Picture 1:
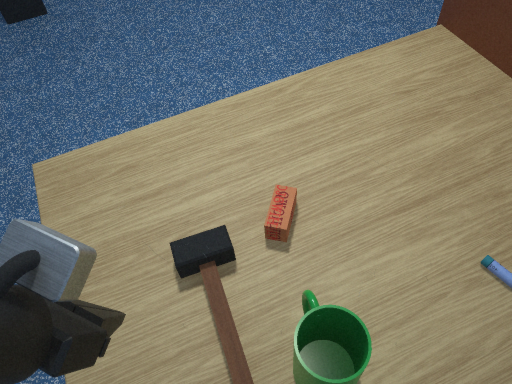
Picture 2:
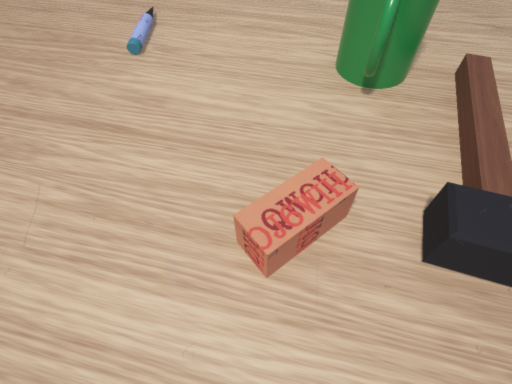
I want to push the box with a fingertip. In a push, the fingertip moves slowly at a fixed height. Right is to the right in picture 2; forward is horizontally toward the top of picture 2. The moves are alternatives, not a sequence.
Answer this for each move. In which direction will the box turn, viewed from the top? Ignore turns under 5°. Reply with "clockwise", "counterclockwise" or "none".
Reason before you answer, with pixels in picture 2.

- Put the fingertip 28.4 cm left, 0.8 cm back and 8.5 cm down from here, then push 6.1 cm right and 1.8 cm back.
Center of mass: (295, 215)
Path: (246, 193) to (335, 214)
Looking along the push, its line passes 1.3 cm left of the center of mass.
Pushing on the left turns it clockwise.
Answer: clockwise

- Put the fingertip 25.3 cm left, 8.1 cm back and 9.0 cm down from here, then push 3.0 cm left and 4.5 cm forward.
Center of mass: (295, 215)
Path: (296, 298) to (246, 230)
Looking along the push, its line passes 2.9 cm left of the center of mass.
Pushing on the left turns it clockwise.
Answer: clockwise

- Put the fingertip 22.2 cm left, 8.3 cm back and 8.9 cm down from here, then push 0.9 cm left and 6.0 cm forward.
Center of mass: (295, 215)
Path: (350, 301) to (321, 213)
Looking along the push, its line passes 2.1 cm right of the center of mass.
Pushing on the right turns it counterclockwise.
Answer: counterclockwise

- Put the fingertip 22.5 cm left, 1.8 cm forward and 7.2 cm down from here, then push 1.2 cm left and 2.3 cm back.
Center of mass: (295, 215)
Path: (326, 153) to (313, 178)
The line of the push goes through the center of mass.
That leaves almost no lever to turn it.
Answer: none

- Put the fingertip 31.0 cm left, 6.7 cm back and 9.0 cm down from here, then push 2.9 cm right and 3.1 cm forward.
Center of mass: (295, 215)
Path: (202, 275) to (249, 230)
Looking along the push, its line passes 2.0 cm left of the center of mass.
Pushing on the left turns it clockwise.
Answer: clockwise
